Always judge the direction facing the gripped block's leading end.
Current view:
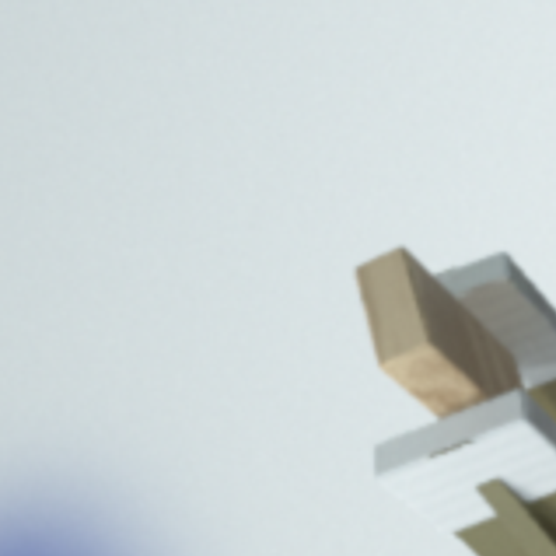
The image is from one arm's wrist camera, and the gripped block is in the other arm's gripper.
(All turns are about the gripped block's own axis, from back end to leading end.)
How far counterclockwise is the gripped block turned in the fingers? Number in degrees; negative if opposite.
+8.4
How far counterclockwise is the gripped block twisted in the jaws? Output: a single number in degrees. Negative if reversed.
+8.4
